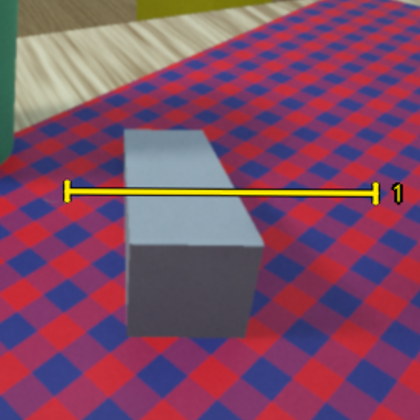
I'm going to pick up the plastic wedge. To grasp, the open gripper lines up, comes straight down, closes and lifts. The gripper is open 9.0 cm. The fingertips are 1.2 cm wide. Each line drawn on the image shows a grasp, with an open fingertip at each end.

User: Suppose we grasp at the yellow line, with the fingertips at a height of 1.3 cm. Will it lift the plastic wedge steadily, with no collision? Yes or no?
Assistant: Yes
